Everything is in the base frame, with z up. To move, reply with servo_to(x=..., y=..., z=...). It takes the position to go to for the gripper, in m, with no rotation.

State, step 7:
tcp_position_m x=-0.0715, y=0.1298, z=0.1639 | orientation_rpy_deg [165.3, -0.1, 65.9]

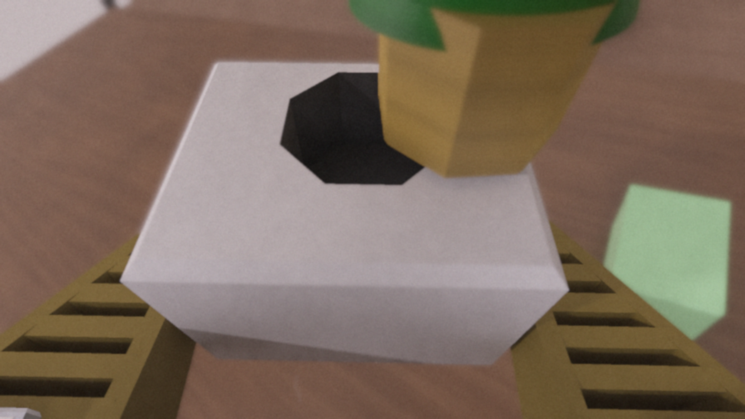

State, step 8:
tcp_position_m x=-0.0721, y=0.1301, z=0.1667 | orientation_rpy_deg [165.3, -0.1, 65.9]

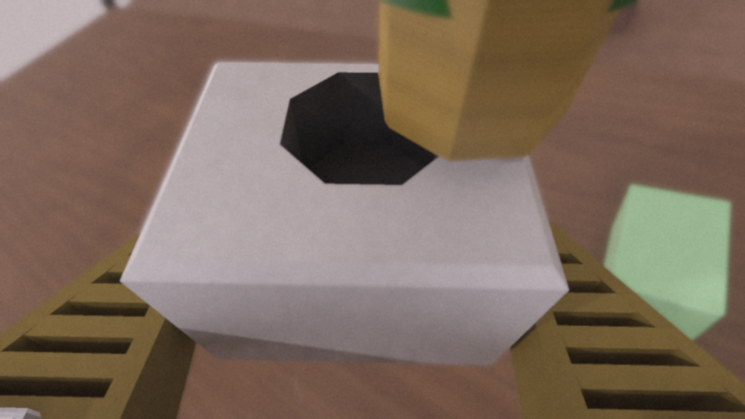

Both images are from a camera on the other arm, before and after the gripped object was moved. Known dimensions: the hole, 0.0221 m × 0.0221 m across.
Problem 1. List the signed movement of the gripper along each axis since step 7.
x=-0.0006, y=0.0003, z=0.0028

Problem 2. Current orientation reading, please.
[165.3, -0.1, 65.9]
